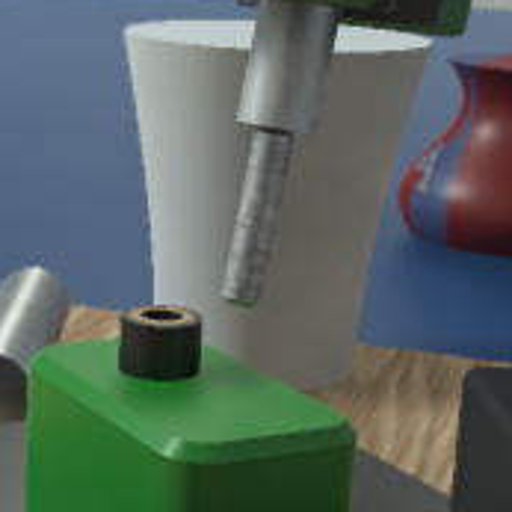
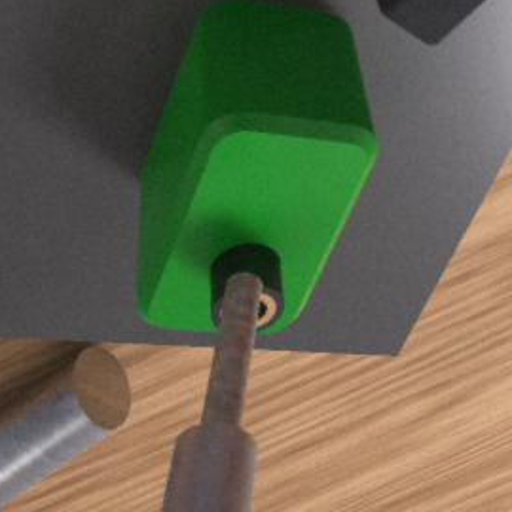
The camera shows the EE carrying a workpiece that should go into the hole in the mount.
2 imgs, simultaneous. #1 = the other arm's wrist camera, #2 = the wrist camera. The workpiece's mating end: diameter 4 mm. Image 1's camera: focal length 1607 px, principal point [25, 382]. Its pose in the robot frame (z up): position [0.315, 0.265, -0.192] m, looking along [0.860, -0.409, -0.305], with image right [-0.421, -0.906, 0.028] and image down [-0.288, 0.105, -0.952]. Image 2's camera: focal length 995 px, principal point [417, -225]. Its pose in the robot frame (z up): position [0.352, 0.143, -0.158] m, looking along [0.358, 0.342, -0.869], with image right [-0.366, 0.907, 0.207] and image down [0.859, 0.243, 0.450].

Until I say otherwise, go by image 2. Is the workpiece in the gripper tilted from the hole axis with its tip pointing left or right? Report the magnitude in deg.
Right, 12°
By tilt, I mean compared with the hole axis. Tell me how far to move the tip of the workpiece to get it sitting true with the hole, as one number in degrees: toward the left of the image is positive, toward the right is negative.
12°
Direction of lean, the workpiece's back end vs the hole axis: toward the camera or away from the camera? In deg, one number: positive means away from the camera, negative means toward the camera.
0
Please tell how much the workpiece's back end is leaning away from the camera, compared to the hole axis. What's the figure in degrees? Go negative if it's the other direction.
0
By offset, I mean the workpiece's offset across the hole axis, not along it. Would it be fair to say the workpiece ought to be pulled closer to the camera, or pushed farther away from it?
pushed
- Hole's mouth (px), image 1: [161, 315]
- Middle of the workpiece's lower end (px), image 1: [239, 304]
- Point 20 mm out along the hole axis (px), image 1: [172, 127]
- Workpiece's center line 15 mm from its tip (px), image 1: [269, 158]
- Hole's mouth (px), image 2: [248, 311]
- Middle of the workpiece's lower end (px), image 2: [245, 280]
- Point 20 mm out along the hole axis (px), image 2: [259, 489]
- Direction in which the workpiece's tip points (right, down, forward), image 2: [0.00, -0.45, 0.89]
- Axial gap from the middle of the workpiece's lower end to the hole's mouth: 3.3 mm
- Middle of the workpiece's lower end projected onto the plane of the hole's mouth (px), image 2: [243, 254]
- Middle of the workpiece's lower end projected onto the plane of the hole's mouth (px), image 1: [237, 336]
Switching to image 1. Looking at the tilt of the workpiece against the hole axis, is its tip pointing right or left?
Left
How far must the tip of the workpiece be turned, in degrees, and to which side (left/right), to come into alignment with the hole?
8 degrees, right
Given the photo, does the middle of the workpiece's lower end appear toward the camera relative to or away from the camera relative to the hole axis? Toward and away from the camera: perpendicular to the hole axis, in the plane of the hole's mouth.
Toward
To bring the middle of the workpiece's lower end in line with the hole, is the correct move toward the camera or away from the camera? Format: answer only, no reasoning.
Away
